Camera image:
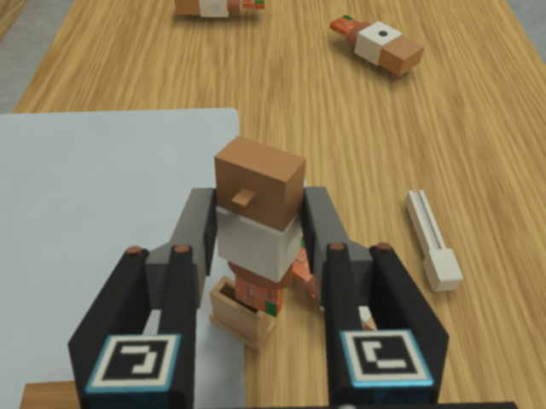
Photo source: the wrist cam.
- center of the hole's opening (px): (240, 297)
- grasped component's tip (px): (258, 304)
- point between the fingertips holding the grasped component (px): (259, 206)
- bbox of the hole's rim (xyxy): [218, 282, 262, 313]
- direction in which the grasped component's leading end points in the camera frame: [-0.03, 0.75, 0.66]
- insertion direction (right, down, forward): [-0.02, 0.63, 0.78]
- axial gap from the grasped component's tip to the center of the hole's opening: 9 mm
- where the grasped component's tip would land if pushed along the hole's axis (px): (258, 312)
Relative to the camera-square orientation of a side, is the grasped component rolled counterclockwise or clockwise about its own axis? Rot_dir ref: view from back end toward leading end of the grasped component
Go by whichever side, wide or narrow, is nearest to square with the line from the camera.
clockwise
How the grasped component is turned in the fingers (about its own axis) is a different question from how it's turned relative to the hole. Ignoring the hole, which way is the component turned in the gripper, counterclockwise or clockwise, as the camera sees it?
It's turned clockwise in the gripper.
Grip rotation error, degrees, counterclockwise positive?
-30°
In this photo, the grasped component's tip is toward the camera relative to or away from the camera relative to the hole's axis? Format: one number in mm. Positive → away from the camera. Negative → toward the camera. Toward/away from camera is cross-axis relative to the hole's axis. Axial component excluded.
-9
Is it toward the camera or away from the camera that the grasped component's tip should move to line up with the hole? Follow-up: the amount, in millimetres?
9 mm away
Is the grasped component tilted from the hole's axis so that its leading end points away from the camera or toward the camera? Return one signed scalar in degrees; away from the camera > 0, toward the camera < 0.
-10
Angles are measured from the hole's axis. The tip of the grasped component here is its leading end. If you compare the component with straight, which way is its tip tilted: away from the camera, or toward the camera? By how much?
Toward the camera, 10 degrees
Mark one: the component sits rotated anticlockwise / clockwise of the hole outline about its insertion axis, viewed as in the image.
anticlockwise
